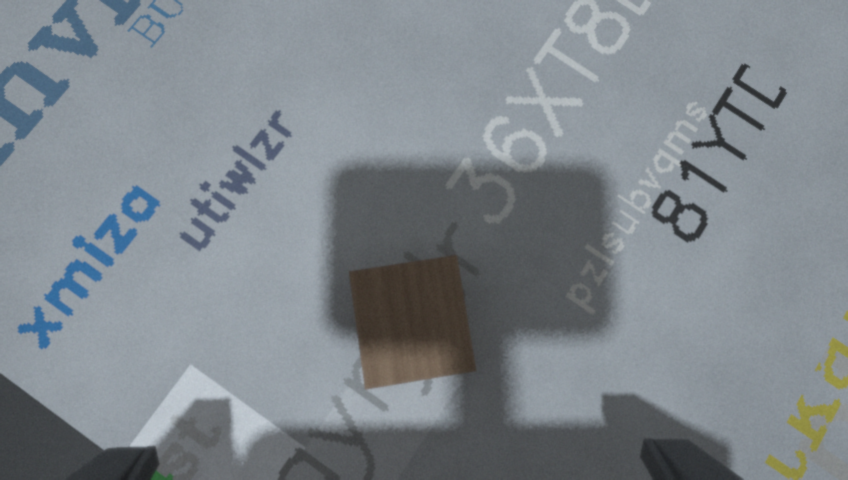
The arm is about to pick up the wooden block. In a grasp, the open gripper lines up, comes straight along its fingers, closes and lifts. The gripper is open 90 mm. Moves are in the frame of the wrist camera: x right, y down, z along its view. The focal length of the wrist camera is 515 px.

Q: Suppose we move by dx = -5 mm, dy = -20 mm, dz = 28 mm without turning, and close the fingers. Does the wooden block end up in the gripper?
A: Yes

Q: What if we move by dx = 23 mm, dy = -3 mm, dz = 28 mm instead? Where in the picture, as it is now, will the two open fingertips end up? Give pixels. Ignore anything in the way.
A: [317, 392] and [687, 388]
